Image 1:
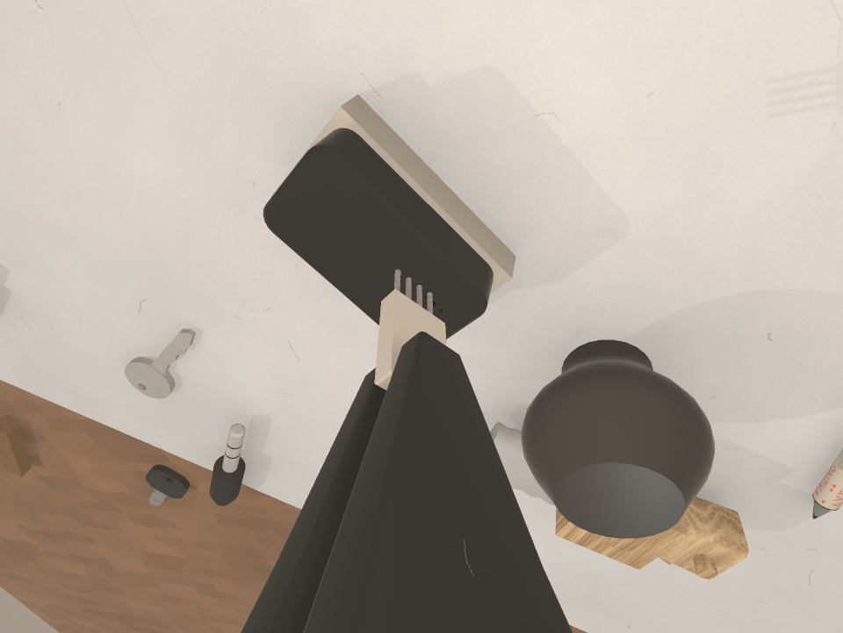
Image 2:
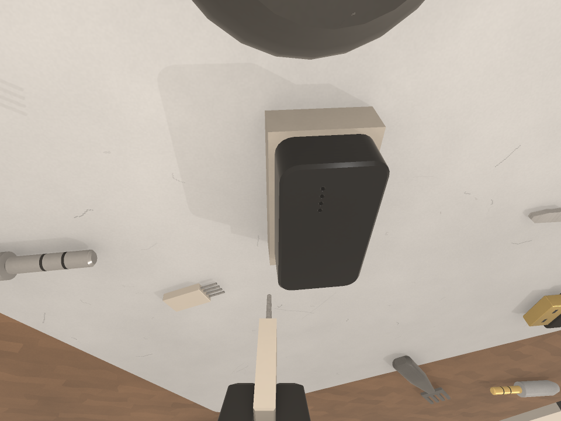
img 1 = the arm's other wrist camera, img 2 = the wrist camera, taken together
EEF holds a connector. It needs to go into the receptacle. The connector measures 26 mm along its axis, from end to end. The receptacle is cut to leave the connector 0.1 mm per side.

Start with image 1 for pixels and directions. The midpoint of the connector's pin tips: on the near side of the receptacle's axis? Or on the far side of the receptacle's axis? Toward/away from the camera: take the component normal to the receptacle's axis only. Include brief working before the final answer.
Image 1: tip at (414, 283), receptacle at (430, 300)
Image 2: tip at (269, 307), receptacle at (321, 200)
Let g be the gap along the axis, d the offset away from image 1's camera, and s the offset to the right in image 1
s ≈ -4.4 mm
In image 1 it looks -1.8 mm out along the axis: 0.6 g + 0.8 d + 0.02 s = -1.8
In image 2 it looks 20.7 mm out along the axis: 0.7 g - 0.08 d - 0.71 s = 20.7
Solving: g = 22.9 mm, d = -19.3 mm
Answer: near side
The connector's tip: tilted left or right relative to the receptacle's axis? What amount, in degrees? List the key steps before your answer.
Tip at (414, 283)
10 mm back along its center line: (413, 320)
If it were straight, that would be at (399, 315)
The difference has a component of 15.4 px right
At about 6.1 px/mm, that's 15.4 / 6.1 = 2.5 mm
Its rear end leans asin(2.5 / 10) = 14° that way, so its tip points left
Answer: left, 14°
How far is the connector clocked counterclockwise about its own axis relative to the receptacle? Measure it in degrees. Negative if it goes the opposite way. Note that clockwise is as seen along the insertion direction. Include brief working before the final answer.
Across its tip, its midline runs from (396, 270) to (431, 295)
Matched to the receptacle, that would run from (396, 270) to (431, 295)
So it's rolled about 0°
Answer: 0
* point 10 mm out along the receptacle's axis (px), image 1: (420, 325)
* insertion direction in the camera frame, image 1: [0.23, -0.58, 0.78]
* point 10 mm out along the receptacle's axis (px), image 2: (329, 228)
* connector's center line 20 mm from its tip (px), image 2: (266, 391)
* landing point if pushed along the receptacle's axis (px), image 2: (262, 234)
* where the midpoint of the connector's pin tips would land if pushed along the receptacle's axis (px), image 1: (440, 227)
